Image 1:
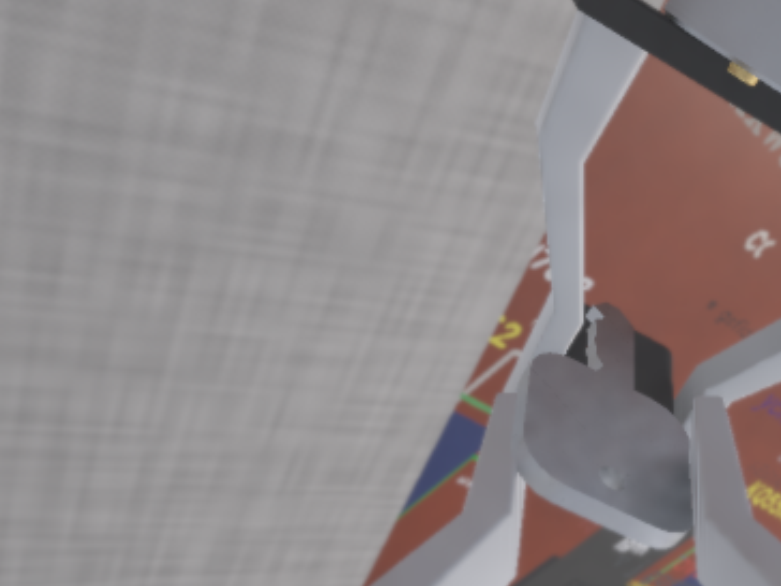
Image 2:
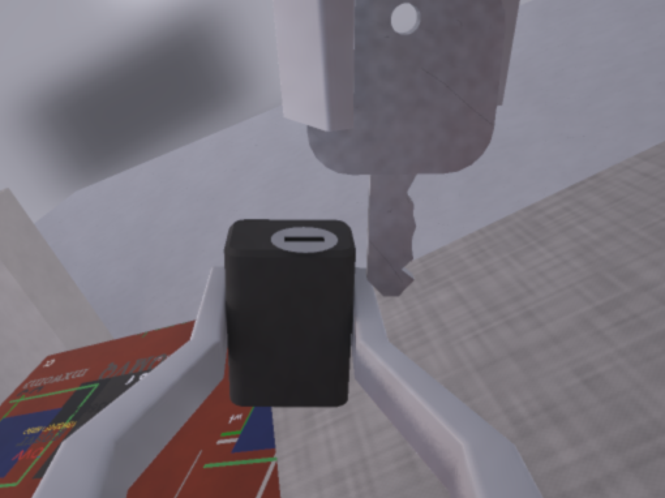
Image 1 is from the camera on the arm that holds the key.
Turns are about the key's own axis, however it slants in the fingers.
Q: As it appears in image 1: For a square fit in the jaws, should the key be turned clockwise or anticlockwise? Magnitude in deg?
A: 32° anticlockwise
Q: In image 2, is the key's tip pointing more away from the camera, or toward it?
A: Away
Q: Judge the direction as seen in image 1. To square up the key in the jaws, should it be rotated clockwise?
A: No
